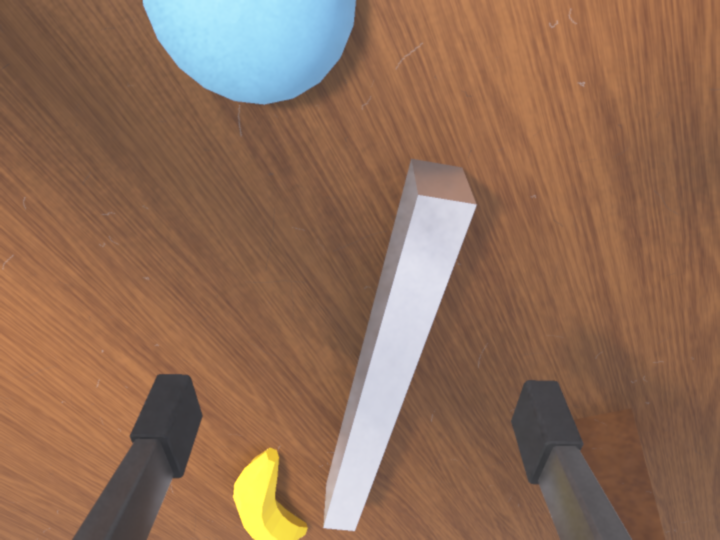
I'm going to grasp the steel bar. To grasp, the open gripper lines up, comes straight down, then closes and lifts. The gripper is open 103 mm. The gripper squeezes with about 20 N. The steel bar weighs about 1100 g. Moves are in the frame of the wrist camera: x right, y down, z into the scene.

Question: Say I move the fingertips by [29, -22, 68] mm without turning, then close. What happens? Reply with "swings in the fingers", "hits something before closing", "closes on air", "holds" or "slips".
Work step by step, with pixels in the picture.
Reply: Open fingertips: [308, 310] and [529, 314]
Their height above the table: 7 mm
Way in: clear.
The fingers overlap it by 23 mm from their tips.
Width at the pads: 25 mm
Once gripped, the pads press on it about 10° from head-on.
Weight: about 1100 g
Center of mass: [375, 391], 49 mm horizontally from the middle of where it's gripped
That's more twist than the pads can resist.
Answer: swings in the fingers

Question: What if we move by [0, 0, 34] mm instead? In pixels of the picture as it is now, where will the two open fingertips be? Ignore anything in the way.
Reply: [227, 373] and [488, 377]
